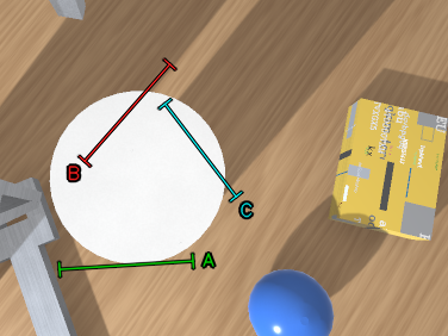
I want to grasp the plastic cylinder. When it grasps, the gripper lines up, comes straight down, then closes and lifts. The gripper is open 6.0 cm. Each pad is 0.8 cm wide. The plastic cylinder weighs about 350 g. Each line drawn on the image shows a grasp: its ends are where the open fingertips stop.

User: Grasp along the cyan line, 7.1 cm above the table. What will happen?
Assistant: It slips out as the fingers close.
